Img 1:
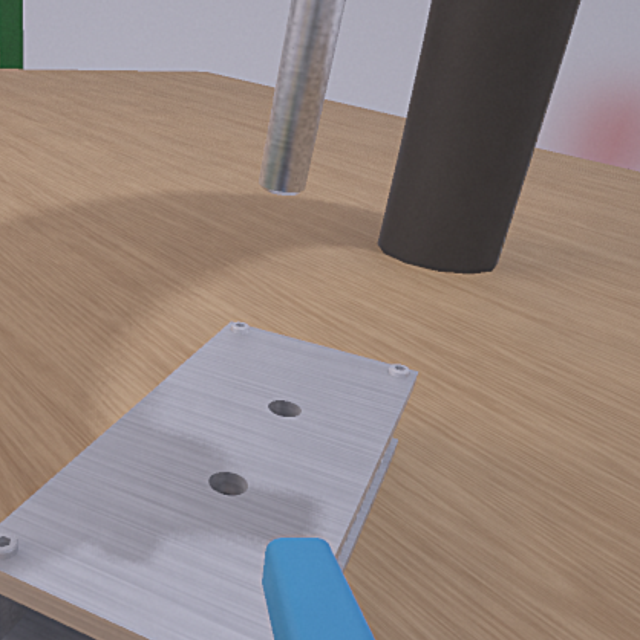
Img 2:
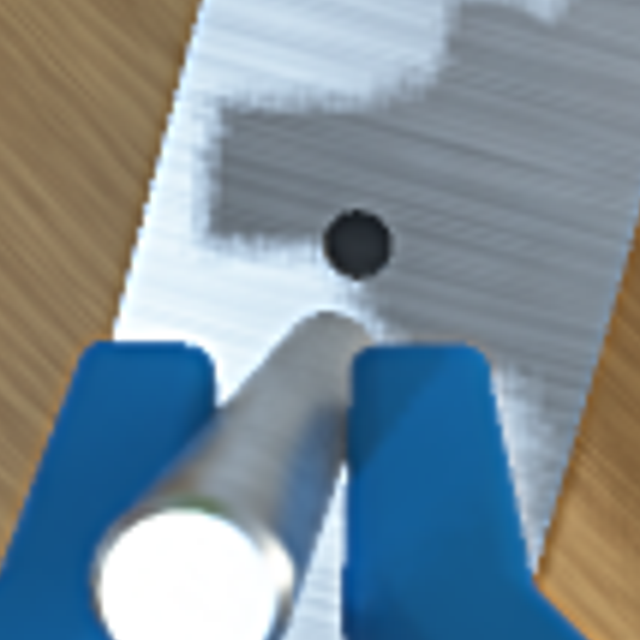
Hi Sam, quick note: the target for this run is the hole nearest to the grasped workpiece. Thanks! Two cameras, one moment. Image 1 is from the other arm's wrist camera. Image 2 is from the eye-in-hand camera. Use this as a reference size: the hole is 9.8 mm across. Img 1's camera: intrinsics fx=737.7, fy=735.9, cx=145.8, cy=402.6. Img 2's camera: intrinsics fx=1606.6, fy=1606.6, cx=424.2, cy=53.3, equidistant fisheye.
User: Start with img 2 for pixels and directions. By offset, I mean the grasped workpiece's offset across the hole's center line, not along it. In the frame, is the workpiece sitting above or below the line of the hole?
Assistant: Below

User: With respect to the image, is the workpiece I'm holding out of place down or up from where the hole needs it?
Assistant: down

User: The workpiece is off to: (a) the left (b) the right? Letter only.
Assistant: a

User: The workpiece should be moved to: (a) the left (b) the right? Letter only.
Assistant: b

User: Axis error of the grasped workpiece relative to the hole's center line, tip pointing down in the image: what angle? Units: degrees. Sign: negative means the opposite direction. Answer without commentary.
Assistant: 3.1

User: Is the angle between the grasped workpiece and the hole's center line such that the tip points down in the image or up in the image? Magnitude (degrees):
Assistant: 3.1° down

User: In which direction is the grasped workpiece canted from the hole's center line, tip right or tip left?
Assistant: Right
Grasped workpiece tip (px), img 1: (280, 189)
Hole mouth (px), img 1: (228, 483)
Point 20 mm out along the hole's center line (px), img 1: (239, 413)
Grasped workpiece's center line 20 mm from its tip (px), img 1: (301, 82)
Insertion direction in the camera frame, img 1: [-0.08, 0.86, 0.50]
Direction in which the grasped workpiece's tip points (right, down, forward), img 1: [-0.10, 0.83, 0.55]
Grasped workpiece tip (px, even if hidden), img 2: (328, 358)
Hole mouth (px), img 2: (357, 245)
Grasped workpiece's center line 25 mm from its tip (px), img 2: (305, 399)
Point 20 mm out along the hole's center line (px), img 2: (353, 263)
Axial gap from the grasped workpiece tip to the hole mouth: 71.3 mm
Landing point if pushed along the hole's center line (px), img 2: (351, 264)
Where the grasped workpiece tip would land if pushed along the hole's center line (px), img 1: (233, 477)

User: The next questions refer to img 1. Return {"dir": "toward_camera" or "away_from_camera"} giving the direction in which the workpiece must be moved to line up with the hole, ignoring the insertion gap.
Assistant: {"dir": "toward_camera"}

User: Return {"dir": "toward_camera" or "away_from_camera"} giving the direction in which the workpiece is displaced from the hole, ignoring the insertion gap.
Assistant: {"dir": "away_from_camera"}
